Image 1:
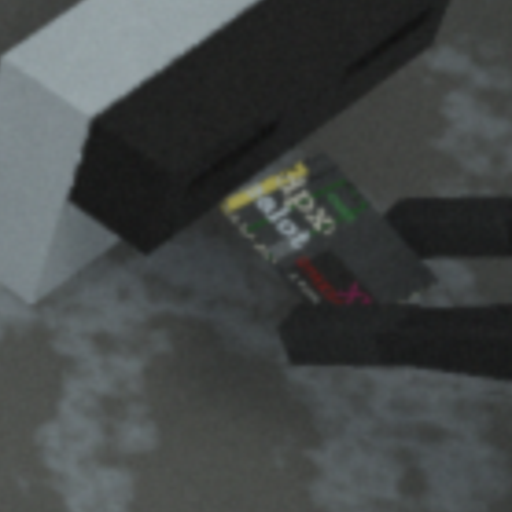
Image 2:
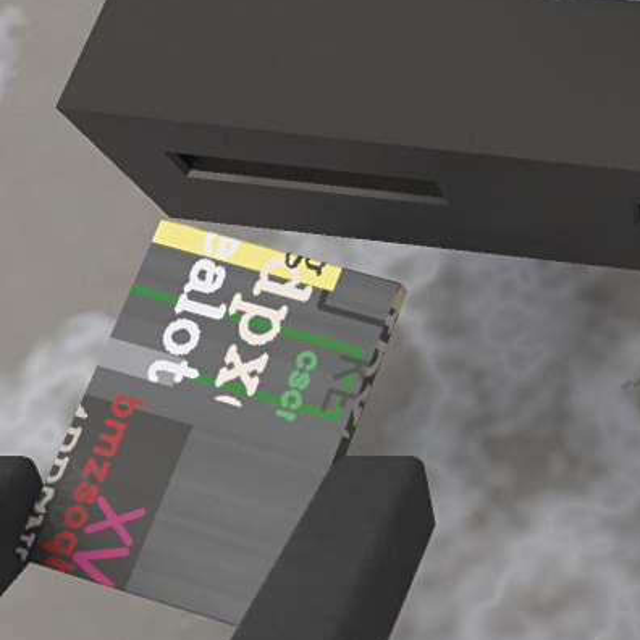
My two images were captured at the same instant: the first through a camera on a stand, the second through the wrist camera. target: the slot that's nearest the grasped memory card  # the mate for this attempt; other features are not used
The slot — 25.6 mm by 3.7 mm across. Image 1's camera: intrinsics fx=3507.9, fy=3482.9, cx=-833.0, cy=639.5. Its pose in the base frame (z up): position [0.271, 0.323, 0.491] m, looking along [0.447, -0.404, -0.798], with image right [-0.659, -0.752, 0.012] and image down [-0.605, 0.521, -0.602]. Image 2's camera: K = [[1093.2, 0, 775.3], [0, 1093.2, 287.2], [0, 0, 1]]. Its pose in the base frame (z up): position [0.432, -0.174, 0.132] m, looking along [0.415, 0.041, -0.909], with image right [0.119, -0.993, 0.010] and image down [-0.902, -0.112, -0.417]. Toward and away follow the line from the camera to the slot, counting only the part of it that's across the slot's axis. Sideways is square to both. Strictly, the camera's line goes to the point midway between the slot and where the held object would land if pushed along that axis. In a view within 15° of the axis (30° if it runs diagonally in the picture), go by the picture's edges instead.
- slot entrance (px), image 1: (234, 156)
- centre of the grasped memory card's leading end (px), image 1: (272, 178)
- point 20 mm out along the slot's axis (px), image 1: (323, 216)
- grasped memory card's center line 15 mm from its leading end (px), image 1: (325, 239)
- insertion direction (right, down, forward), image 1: [-0.66, -0.61, 0.45]
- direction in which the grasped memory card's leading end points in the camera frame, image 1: [-0.52, -0.77, 0.36]
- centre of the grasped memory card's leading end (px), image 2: (285, 253)
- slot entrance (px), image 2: (308, 179)
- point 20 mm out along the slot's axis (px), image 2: (242, 372)
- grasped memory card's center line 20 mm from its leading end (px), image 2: (200, 461)
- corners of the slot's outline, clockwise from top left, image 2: (170, 154), (432, 183), (443, 202), (189, 174)
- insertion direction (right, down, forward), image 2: [0.12, -0.90, 0.41]
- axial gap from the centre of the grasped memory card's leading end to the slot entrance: 8.2 mm
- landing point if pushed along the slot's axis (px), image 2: (310, 177)
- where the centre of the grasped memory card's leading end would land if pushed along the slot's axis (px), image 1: (235, 154)
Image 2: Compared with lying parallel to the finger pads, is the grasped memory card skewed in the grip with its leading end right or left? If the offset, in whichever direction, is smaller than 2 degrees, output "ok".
right
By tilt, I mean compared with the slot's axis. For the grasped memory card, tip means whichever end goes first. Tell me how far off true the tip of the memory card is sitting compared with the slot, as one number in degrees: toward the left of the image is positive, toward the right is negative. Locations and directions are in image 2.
-3°
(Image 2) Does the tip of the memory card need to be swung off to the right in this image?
No.
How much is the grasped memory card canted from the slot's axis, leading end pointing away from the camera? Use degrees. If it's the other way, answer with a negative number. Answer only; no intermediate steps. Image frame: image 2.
-13
